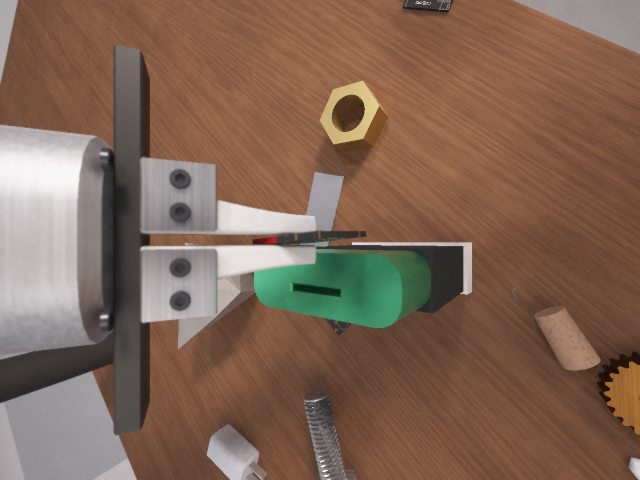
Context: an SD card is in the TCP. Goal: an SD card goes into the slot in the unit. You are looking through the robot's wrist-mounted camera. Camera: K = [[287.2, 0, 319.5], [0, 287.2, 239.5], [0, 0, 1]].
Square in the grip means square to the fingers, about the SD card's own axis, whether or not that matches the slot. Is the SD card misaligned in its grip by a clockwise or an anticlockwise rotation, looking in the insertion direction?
Anticlockwise
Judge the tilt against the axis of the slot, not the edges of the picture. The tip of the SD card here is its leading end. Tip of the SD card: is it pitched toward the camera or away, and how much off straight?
Away, 3°
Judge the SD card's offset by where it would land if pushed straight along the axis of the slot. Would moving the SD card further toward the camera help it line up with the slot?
No
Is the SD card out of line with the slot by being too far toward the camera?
Yes
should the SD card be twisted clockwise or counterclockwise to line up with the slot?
clockwise
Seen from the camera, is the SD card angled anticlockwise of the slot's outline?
Yes
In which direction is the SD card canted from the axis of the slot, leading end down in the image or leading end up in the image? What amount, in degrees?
1 deg up
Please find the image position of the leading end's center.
(337, 237)
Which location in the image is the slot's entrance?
(313, 290)
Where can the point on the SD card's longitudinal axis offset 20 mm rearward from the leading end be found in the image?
(305, 238)
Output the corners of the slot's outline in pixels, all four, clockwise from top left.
(291, 283), (339, 289), (339, 297), (291, 290)
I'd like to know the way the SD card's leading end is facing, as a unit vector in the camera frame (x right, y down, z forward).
[0.56, -0.02, 0.83]
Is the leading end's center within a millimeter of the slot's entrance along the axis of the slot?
Yes
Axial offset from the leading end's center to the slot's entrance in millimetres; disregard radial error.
0.7 mm
